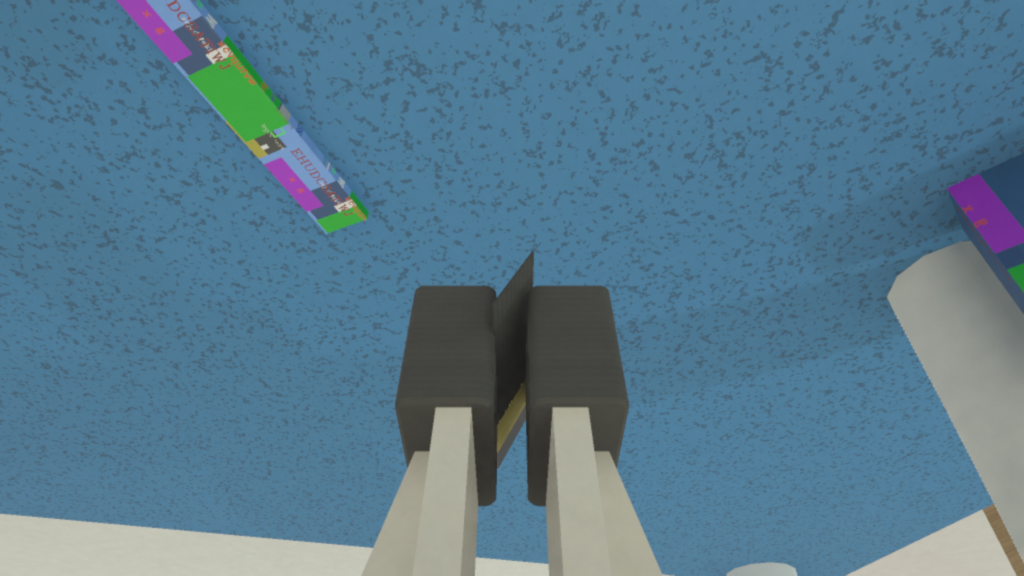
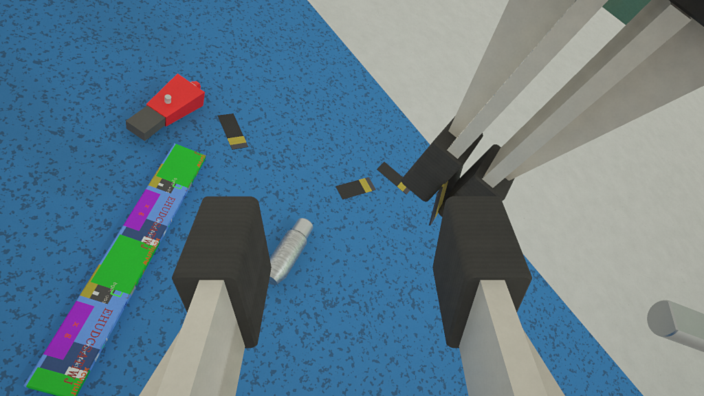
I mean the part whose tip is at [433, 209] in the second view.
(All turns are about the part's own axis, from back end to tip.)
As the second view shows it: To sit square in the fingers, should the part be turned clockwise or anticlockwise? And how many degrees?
24° clockwise
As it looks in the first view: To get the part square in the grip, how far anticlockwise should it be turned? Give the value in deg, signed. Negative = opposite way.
24
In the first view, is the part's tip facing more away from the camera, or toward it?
away
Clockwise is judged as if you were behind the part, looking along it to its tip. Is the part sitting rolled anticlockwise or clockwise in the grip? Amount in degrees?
24° clockwise
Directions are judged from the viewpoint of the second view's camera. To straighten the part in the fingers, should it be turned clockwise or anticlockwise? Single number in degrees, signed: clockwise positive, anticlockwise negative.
24
